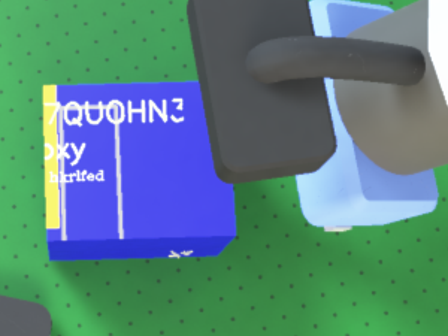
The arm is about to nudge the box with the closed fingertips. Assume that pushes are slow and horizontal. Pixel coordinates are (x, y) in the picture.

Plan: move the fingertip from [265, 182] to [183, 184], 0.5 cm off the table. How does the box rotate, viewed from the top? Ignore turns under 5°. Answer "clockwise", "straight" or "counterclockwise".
straight
